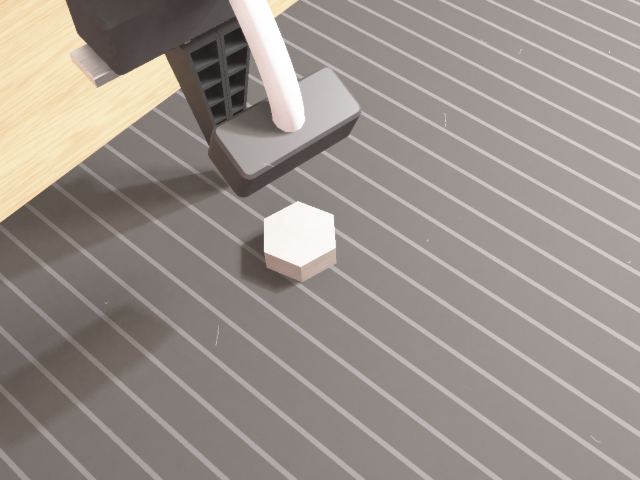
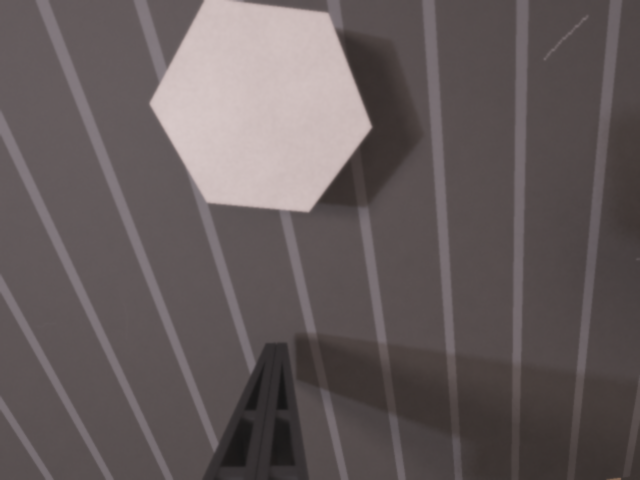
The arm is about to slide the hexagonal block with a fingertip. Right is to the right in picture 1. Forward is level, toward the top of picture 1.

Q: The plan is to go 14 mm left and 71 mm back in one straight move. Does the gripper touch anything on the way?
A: No
